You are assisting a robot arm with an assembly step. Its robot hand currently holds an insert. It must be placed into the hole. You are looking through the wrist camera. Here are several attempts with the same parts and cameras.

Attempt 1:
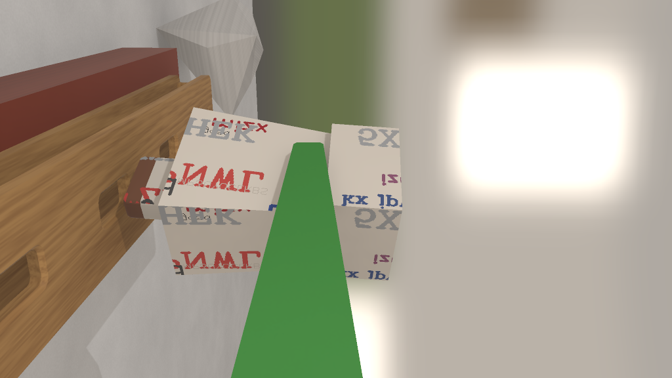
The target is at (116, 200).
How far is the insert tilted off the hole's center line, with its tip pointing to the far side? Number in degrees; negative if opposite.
-1.4

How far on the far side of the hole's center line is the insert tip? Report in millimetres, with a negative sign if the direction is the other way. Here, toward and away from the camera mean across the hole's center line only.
6
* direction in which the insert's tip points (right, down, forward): [-1.00, -0.07, 0.01]
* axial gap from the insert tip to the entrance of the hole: 3 mm

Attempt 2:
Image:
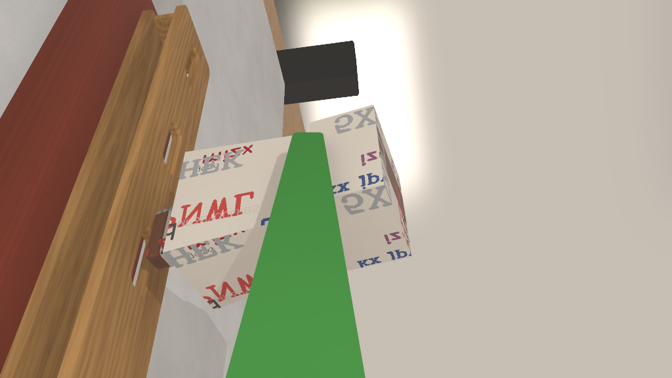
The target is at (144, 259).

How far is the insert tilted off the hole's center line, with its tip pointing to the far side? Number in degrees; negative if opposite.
7.5

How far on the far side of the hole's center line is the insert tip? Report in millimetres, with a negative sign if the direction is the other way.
4
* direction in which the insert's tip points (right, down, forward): [-0.95, 0.24, 0.21]
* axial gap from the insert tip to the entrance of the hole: 3 mm

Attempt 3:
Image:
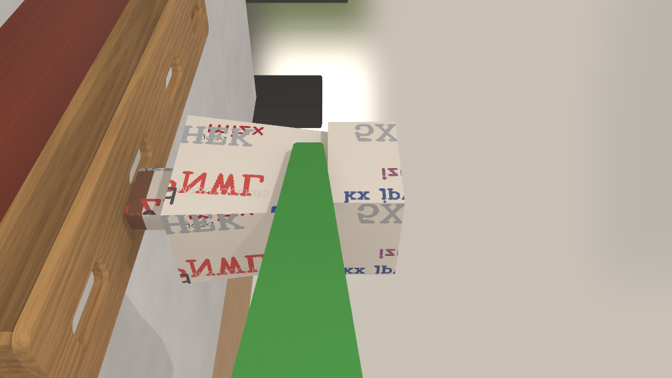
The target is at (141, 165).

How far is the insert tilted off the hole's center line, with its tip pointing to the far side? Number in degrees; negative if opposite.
0.0

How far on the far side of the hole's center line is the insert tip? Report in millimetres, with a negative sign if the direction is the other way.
-10
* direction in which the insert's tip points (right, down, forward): [-1.00, 0.00, 0.00]
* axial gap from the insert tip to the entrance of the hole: 1 mm

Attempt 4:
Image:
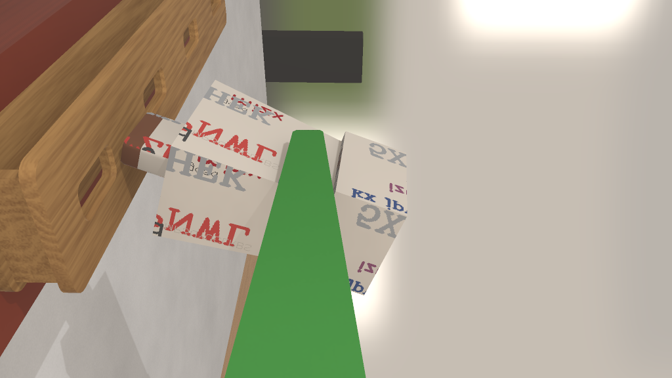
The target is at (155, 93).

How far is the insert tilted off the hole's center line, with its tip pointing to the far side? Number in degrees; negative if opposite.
-5.2

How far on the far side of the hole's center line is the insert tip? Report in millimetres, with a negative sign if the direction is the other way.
-24
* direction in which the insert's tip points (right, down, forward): [-0.94, -0.32, -0.11]
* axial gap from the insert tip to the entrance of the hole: 2 mm
